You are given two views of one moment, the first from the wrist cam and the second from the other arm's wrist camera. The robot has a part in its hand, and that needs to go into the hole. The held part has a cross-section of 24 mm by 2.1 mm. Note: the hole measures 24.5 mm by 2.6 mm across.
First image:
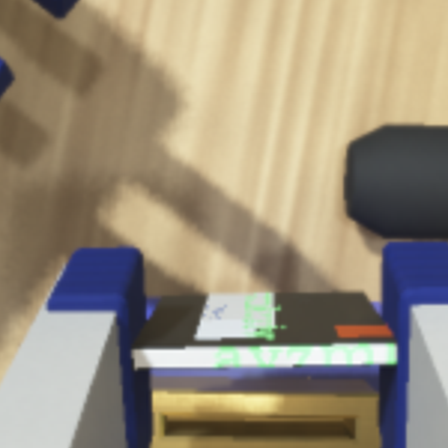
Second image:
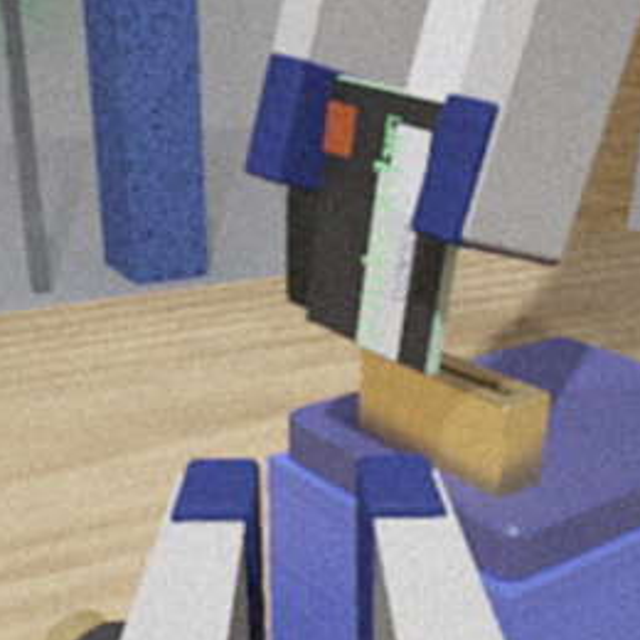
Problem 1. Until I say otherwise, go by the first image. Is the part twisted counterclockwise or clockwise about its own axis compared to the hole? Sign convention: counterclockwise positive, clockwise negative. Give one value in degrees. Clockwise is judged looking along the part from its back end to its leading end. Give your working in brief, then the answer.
Across its leading end, its midline runs from [162, 303] to [364, 299]
Matched to the hole, that would run from [162, 298] to [363, 304]
So it's rolled about 3° counterclockwise
=> 3

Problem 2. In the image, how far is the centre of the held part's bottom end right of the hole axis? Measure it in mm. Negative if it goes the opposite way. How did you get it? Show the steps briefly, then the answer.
Leading end at [263, 301], hole at [260, 427]
Gap along the axis ≈ 6.7 mm
Pushed straight in, it lands at [260, 298]
Its miss has a component of 1.0 px right
Scale that way ≈ 7.93 px/mm
Offset = 1.0 / 7.93 = 0.1 mm
=> 0.1

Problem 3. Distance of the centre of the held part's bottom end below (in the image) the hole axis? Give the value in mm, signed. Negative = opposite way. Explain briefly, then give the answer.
Leading end at [263, 301], hole at [260, 427]
Gap along the axis ≈ 6.7 mm
Pushed straight in, it lands at [260, 298]
Its miss has a component of 129.7 px up in the image
Scale that way ≈ 7.89 px/mm
Offset = 129.7 / 7.89 = 16.4 mm
=> -16.4

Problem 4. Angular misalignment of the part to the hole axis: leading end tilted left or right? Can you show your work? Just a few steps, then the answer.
Leading end at [263, 301]
30 mm back along its center line: [264, 351]
If it were straight, that would be at [280, 322]
The difference has a component of 16.3 px left
At about 10.93 px/mm, that's 16.3 / 10.93 = 1.5 mm
Its back end leans asin(1.5 / 30) = 3° that way, so its leading end points right
=> right

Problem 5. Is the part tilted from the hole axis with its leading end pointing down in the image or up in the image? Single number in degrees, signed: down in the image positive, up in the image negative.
-5

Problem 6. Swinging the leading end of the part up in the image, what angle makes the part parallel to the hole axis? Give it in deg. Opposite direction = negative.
-5
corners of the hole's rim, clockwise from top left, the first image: [163, 416], [356, 419], [355, 439], [163, 436]
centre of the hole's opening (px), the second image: [451, 368]
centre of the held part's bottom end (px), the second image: [367, 346]
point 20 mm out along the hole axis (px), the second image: [461, 229]
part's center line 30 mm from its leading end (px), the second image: [401, 109]
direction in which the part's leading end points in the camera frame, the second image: [-0.12, 0.88, 0.46]
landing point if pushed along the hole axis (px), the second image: [366, 392]

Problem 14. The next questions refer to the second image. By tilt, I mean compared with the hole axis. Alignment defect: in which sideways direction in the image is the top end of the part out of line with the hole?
Right

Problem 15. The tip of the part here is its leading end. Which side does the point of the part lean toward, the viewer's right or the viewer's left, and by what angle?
The viewer's left, 6°
